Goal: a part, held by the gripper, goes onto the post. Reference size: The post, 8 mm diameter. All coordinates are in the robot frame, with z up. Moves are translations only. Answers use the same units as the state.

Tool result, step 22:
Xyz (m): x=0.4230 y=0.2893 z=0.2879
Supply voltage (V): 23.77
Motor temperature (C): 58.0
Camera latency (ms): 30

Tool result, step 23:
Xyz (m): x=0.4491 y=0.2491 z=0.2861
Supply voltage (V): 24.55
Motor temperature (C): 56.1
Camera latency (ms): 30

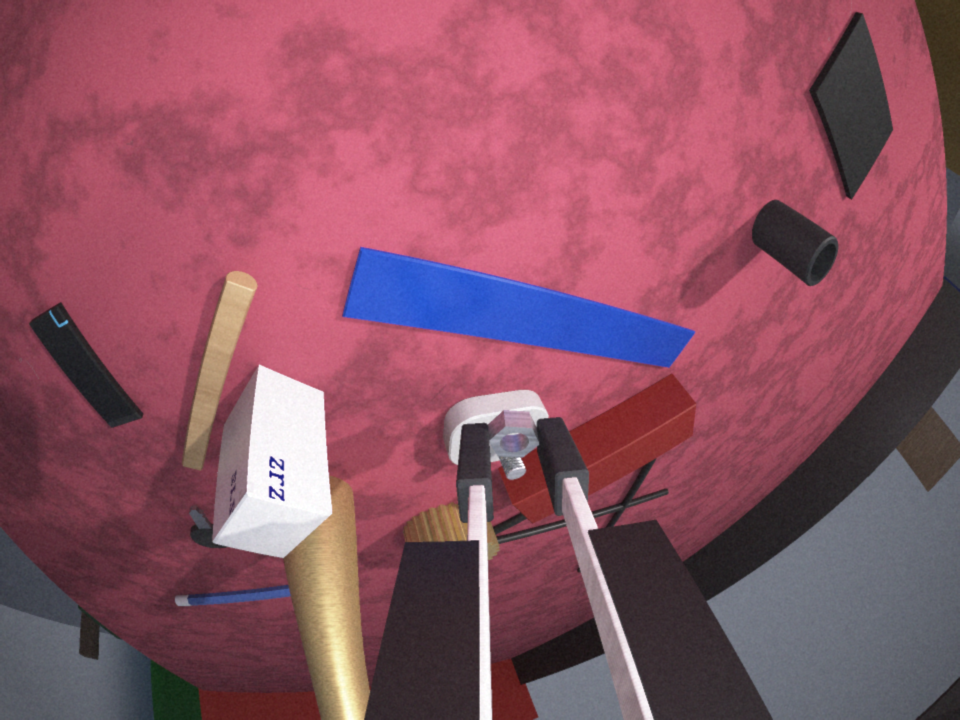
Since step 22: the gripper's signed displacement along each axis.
x=0.0261 y=-0.0402 z=-0.0018
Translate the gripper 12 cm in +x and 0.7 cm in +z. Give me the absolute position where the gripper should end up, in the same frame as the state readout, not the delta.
x=0.5691 y=0.2491 z=0.2931
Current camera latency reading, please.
30 ms
